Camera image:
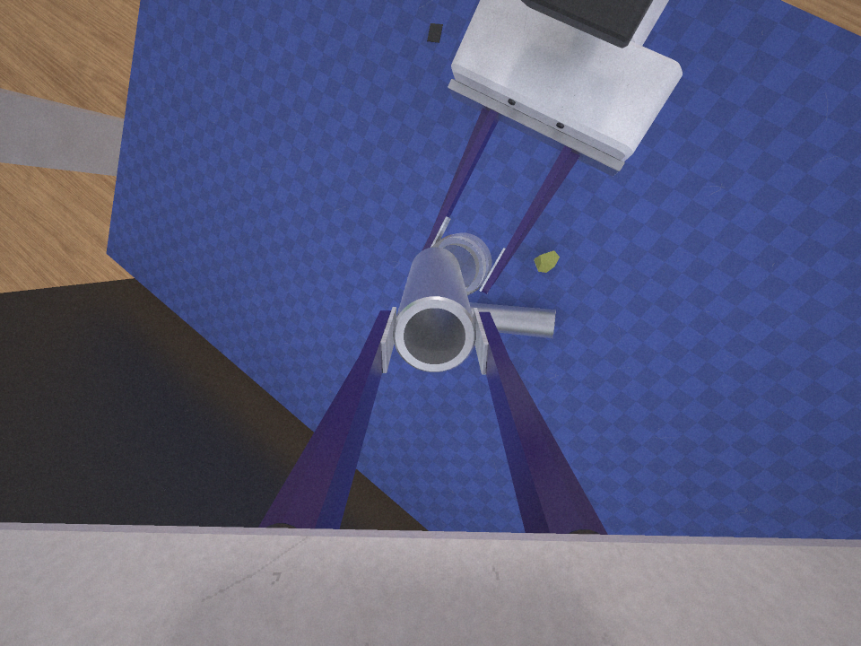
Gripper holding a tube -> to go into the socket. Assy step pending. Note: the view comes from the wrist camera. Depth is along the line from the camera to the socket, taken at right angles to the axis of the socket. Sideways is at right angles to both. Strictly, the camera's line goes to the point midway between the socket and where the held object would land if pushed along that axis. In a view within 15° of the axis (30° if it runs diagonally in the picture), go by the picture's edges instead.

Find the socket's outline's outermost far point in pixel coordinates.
(433, 280)

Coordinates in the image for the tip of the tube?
(435, 272)

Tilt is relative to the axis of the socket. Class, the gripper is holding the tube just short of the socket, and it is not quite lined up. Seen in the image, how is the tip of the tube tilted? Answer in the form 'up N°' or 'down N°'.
up 13°

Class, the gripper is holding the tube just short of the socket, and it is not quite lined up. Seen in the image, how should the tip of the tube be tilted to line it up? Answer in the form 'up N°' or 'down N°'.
down 13°

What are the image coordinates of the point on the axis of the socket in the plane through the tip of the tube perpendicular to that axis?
(446, 272)

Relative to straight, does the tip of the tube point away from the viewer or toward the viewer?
away

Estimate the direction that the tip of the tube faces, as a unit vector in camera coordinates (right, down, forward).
[0.02, -0.38, 0.92]

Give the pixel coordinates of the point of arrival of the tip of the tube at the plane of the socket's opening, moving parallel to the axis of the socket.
(441, 268)

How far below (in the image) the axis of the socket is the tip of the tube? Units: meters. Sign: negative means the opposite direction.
-0.0040

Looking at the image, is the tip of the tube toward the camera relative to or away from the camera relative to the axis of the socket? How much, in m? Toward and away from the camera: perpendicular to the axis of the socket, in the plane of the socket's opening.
Away, 0.0066 m

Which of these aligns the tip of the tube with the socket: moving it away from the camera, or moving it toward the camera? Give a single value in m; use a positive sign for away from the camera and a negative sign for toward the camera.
-0.0066

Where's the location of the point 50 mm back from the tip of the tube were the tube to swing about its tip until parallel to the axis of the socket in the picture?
(409, 286)

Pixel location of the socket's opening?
(452, 269)
